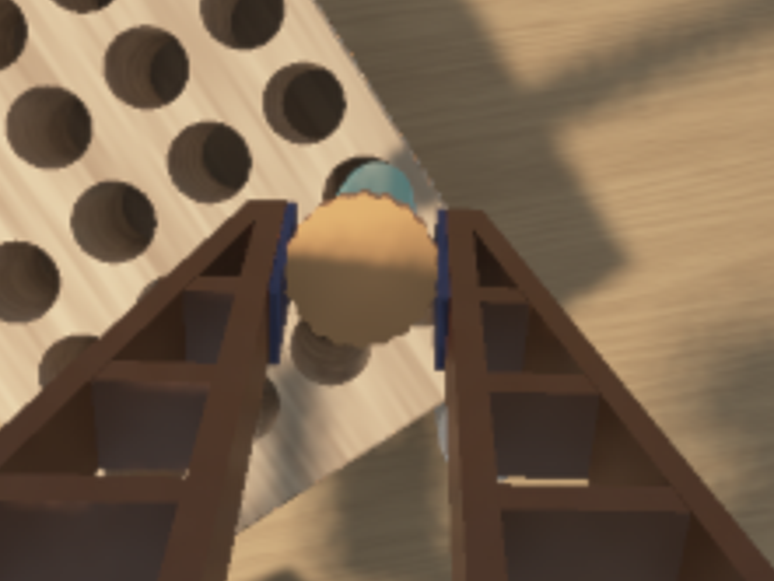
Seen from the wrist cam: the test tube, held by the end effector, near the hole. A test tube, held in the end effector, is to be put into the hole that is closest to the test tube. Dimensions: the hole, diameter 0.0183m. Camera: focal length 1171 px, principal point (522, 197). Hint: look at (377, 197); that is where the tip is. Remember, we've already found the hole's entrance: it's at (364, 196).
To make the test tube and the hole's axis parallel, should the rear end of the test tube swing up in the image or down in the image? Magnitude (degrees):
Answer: 0°
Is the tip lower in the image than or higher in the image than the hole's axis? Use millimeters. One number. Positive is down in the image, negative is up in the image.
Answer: -0.6
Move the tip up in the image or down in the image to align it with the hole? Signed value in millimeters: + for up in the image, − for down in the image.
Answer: -0.6
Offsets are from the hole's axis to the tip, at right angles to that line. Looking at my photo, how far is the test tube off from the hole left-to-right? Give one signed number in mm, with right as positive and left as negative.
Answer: +3.1 mm
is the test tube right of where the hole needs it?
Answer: yes
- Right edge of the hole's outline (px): (405, 196)
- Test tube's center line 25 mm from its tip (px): (375, 207)
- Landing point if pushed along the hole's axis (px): (378, 193)
